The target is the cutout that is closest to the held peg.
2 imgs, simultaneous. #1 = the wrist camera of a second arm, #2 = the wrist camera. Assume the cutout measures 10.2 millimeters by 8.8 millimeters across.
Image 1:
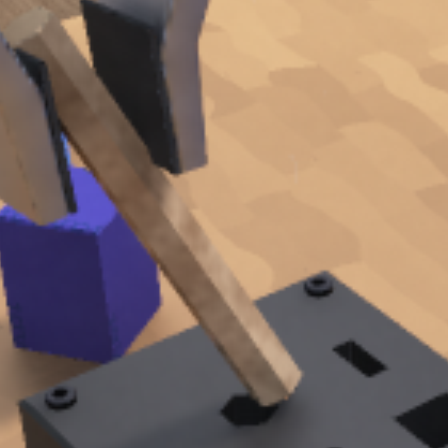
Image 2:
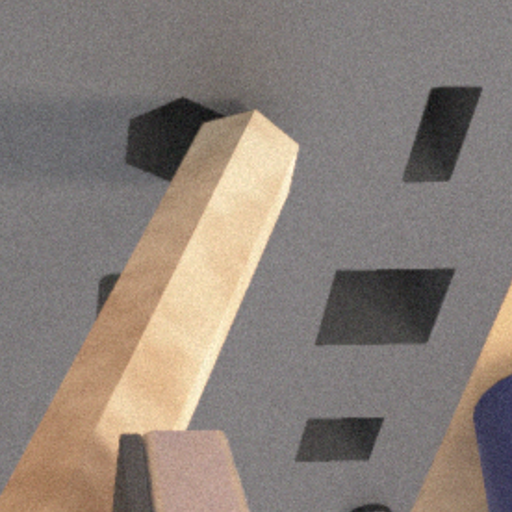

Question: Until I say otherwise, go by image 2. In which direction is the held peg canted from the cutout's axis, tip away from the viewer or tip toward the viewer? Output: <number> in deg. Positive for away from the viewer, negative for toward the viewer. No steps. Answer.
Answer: +16
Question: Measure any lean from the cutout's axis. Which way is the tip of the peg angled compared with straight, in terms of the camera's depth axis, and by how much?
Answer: Away from the camera, 16°
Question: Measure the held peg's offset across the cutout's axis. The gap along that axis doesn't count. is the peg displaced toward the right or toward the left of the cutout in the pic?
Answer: toward the right
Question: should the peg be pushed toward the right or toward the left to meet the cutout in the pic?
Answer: toward the left
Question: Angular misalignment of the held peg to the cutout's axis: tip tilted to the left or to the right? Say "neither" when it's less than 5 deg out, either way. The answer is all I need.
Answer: Right
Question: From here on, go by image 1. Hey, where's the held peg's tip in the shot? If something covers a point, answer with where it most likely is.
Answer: (277, 386)
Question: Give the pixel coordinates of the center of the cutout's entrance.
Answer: (249, 409)
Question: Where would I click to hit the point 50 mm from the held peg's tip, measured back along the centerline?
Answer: (124, 168)
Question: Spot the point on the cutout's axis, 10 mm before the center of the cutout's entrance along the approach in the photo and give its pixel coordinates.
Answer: (244, 361)
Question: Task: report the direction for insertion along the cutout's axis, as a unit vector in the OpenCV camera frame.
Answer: [0.00, 0.82, 0.58]
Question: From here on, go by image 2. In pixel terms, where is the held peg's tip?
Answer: (246, 156)
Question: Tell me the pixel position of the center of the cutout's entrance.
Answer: (176, 141)
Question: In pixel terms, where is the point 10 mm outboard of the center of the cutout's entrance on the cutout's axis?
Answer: (187, 222)
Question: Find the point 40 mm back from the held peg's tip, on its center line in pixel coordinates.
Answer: (103, 451)
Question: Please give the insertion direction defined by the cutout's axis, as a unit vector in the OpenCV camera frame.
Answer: [0.00, -0.81, 0.59]
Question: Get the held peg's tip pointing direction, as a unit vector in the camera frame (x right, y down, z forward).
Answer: [0.39, -0.63, 0.67]
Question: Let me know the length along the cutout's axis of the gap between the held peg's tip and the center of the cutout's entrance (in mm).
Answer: 2.0 mm
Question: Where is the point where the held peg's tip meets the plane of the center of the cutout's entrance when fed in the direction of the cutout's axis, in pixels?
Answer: (244, 140)
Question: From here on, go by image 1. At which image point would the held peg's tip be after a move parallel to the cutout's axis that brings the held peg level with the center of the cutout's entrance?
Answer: (278, 396)
